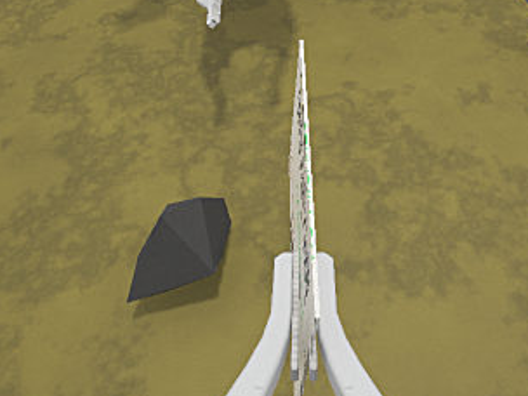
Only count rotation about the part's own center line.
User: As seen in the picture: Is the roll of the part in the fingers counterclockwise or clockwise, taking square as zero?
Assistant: clockwise
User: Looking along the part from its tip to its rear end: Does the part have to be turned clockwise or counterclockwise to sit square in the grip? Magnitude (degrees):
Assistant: 5 degrees clockwise
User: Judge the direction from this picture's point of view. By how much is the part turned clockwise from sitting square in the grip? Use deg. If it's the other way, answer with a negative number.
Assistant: 5
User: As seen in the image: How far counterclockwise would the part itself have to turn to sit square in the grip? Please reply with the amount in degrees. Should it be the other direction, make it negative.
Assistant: 5
